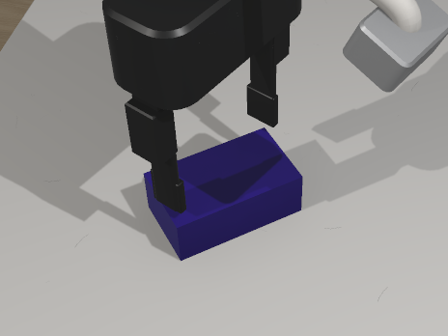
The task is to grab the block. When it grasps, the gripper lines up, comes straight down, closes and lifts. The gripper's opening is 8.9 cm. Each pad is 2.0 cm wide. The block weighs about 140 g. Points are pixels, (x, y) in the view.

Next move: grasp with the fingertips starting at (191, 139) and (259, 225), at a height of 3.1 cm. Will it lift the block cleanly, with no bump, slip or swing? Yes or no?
Yes
